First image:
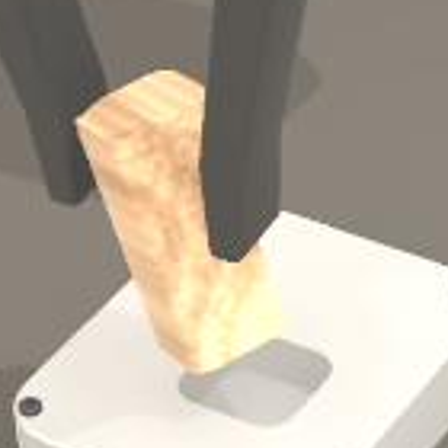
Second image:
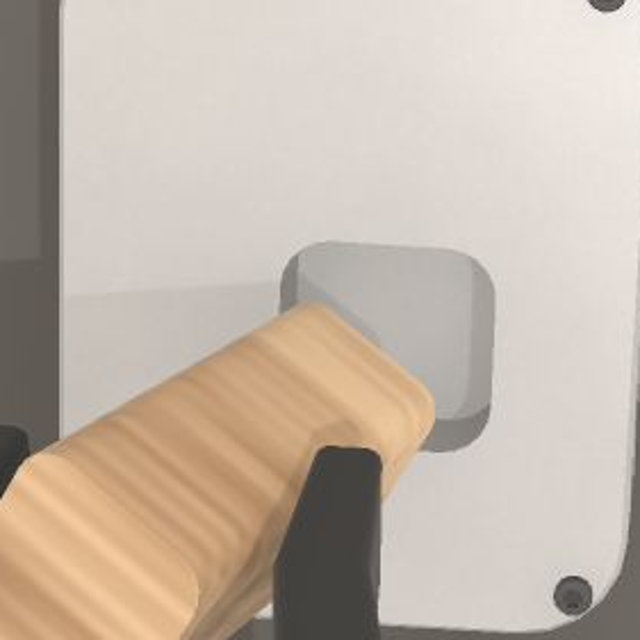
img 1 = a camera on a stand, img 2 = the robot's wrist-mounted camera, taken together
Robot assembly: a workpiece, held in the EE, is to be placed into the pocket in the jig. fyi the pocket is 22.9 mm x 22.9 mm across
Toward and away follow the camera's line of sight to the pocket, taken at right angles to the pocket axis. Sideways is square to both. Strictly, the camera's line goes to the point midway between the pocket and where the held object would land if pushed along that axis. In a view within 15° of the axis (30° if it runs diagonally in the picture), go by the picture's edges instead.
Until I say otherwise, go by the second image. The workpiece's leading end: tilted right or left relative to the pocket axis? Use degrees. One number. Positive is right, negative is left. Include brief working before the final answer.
Leading end at (331, 414)
30 mm back along its center line: (164, 530)
If it were straight, that would be at (266, 544)
The difference has a component of 99.0 px left
At about 11.5 px/mm, that's 99.0 / 11.5 = 8.6 mm
Its tail end leans asin(8.6 / 30) = 17° that way, so its leading end points right
Answer: +17
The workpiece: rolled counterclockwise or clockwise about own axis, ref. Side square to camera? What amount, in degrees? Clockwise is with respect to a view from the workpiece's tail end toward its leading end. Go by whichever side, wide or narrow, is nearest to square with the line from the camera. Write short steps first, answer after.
Across its leading end, its midline runs from (260, 357) to (402, 473)
Square to the camera, that would run from (279, 337) to (383, 492)
So it's rolled about 20° counterclockwise
Answer: Counterclockwise, 20°
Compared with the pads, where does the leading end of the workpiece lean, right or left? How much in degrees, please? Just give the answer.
Right, 18°
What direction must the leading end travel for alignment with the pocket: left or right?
Right
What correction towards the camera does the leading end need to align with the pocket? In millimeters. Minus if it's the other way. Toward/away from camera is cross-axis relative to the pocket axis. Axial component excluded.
+5.0
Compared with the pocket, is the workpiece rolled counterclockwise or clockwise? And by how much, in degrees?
Clockwise, 30°
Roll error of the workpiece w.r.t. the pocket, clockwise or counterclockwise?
Clockwise
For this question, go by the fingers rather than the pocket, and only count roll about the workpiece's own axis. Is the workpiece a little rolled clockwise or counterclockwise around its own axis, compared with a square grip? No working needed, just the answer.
Clockwise
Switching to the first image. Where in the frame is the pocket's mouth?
(255, 376)
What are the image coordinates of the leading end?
(222, 335)
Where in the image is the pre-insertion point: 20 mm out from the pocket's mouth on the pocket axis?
(250, 282)
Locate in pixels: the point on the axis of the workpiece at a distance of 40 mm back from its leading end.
(145, 121)
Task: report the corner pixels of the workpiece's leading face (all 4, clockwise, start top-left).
(153, 343), (245, 294), (293, 326), (199, 378)
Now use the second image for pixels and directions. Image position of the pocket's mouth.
(386, 348)
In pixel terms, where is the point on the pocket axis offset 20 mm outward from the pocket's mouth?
(352, 419)
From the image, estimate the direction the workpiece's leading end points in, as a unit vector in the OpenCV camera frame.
[0.31, -0.18, 0.93]
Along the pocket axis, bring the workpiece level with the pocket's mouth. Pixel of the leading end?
(348, 379)
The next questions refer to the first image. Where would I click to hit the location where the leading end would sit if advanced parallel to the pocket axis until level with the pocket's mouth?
(225, 381)
